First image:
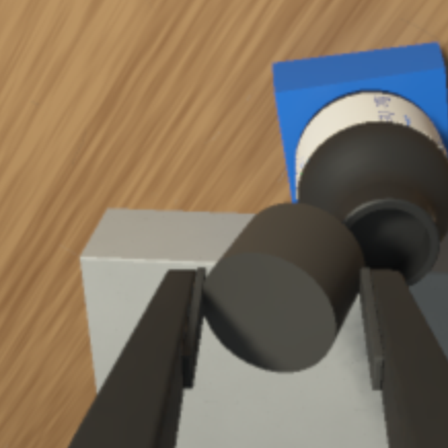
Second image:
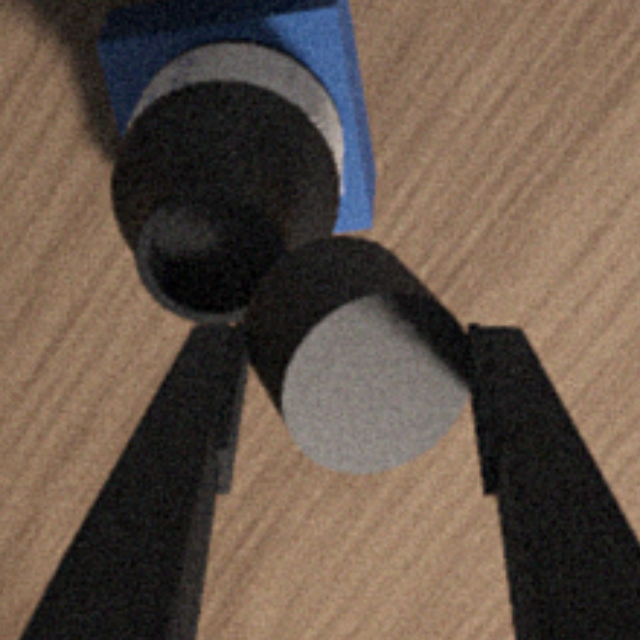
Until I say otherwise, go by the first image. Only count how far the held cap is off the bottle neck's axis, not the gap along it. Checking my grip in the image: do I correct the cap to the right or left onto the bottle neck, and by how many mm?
Right, 20 mm

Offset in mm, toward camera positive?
7 mm

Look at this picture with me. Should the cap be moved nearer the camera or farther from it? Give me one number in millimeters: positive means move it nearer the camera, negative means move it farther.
-7 mm

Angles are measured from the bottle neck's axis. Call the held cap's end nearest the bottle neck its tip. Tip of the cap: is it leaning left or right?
Right.

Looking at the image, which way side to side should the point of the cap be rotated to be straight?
Left
